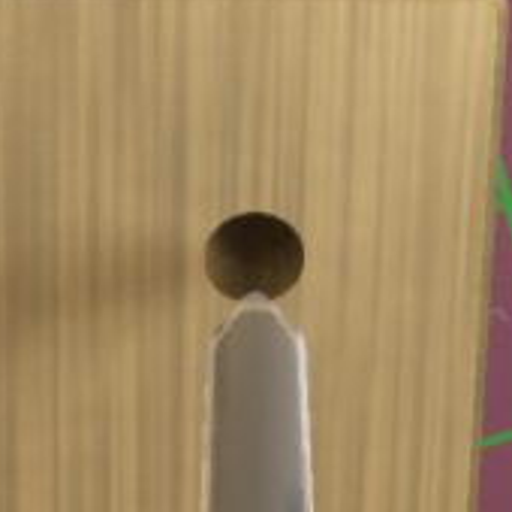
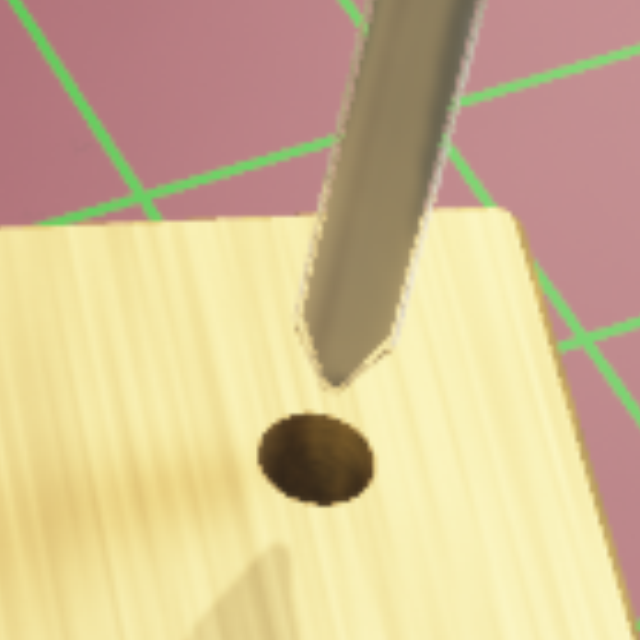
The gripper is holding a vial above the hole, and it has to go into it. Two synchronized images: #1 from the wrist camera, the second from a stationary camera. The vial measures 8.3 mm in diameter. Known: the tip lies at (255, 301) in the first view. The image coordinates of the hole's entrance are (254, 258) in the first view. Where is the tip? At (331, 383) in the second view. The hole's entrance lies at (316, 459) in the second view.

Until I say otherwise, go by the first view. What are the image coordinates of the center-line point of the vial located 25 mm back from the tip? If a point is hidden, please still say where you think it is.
(256, 494)

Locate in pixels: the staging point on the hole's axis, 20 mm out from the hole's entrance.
(256, 386)

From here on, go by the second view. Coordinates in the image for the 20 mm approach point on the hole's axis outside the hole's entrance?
(356, 294)

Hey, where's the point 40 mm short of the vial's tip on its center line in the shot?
(417, 34)

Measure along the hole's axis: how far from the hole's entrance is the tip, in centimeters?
0.85 cm

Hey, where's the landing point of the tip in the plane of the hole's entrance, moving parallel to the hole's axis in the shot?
(315, 452)

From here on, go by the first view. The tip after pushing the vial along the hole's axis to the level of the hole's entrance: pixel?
(254, 251)

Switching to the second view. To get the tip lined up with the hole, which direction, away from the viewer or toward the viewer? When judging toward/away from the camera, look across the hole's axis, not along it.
toward

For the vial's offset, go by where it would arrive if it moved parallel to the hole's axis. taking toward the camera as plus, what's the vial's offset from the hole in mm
-0.7 mm

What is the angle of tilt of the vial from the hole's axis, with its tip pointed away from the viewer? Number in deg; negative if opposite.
1
